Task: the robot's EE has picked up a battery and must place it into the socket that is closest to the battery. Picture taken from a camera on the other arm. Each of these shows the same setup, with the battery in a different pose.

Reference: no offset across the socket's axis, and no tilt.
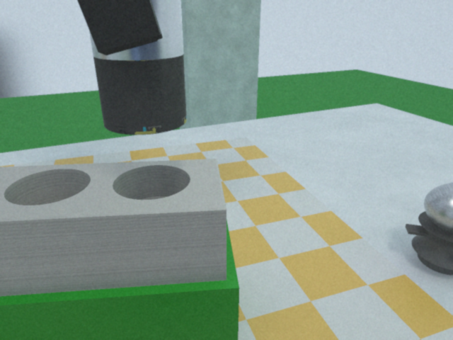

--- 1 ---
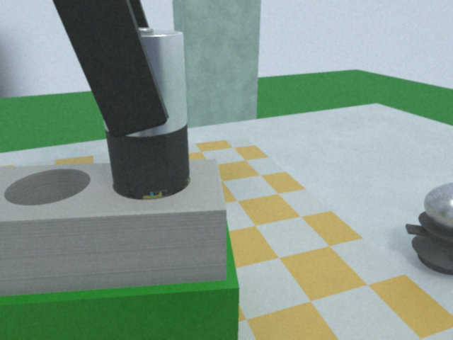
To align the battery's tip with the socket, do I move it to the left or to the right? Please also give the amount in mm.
0 mm
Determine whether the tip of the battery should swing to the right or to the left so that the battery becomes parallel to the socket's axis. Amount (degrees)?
0°
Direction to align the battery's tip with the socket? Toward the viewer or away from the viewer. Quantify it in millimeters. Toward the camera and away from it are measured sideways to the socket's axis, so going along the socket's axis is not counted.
0 mm
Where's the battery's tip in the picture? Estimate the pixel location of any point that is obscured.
(152,180)

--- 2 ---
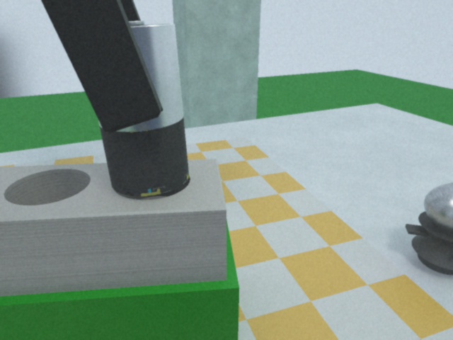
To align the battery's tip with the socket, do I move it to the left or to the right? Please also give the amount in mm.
0 mm
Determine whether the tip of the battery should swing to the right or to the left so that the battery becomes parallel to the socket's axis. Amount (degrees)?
2° left
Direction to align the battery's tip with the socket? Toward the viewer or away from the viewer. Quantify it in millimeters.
3 mm away
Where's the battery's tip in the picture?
(151,178)

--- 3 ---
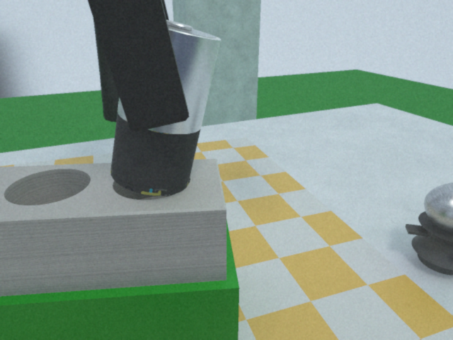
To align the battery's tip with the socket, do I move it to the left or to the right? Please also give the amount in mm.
0 mm
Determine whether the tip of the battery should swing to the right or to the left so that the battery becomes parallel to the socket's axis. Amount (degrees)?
14° right
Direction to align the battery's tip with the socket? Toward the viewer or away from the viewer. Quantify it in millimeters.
3 mm away
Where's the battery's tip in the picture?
(150,176)

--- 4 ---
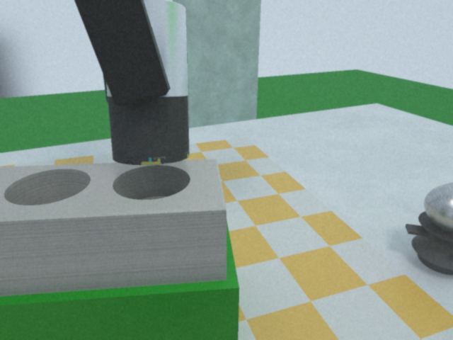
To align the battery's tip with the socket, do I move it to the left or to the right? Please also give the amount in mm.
1 mm left
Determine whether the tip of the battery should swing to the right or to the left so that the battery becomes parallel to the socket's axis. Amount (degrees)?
2° right
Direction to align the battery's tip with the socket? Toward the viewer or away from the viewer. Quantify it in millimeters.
3 mm toward
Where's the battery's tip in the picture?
(152,157)

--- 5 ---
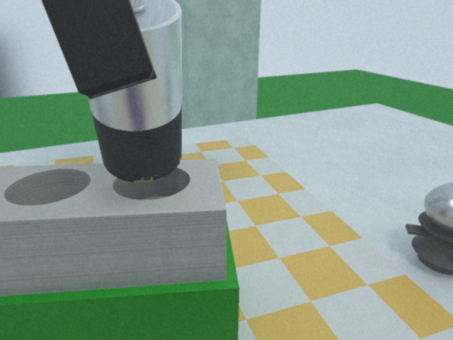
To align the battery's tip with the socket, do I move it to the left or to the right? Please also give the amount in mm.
3 mm right
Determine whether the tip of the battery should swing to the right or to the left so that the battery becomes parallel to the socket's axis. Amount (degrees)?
0°
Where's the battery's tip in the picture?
(143,154)

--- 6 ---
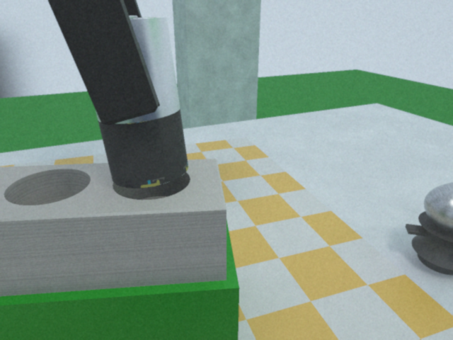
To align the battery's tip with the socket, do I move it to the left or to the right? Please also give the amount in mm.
0 mm
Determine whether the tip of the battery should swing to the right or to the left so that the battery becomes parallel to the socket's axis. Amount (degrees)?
5° left
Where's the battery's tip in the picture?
(151,172)

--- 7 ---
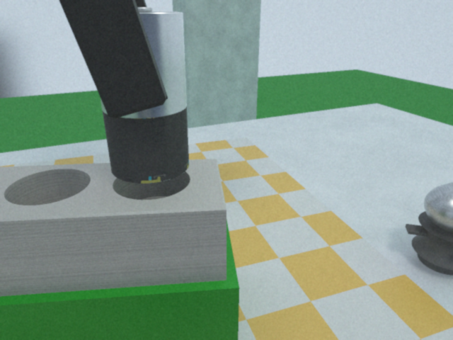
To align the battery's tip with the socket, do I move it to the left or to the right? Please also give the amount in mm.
0 mm
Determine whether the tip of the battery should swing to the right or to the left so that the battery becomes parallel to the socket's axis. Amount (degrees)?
0°
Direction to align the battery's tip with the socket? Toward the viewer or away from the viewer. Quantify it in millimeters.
0 mm
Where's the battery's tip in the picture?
(151,166)
